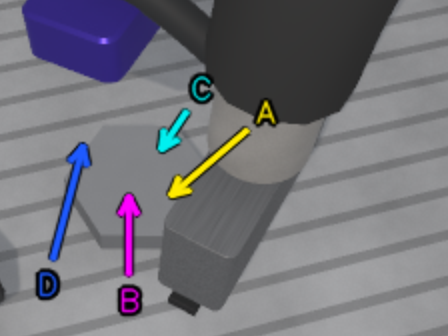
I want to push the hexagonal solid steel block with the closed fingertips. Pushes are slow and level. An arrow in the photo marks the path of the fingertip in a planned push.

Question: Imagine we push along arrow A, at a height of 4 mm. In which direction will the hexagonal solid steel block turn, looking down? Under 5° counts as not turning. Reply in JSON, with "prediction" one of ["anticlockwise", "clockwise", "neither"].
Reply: {"prediction": "clockwise"}
